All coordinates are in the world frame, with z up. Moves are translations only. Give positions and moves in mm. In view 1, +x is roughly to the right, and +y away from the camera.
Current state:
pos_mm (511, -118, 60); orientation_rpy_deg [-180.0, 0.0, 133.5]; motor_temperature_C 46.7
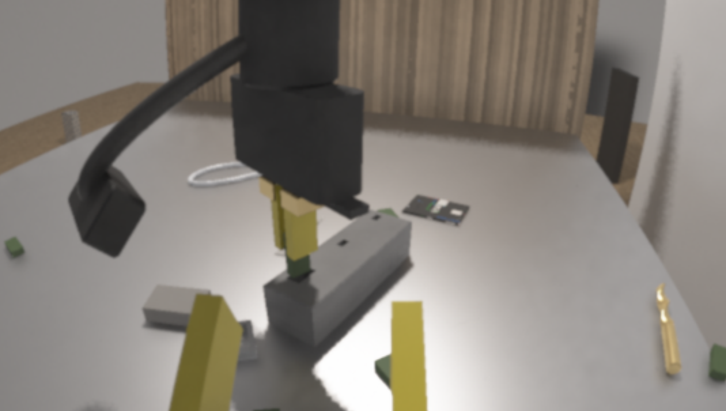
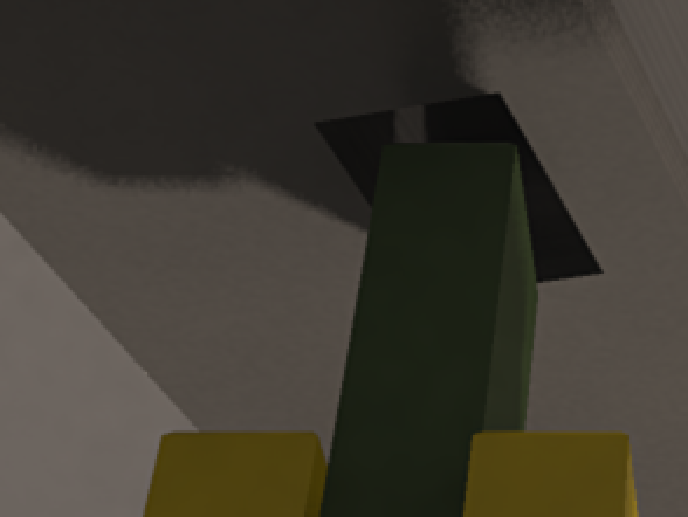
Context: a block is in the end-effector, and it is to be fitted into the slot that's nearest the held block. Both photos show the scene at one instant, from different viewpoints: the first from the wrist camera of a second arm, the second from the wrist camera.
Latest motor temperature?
46.7 C
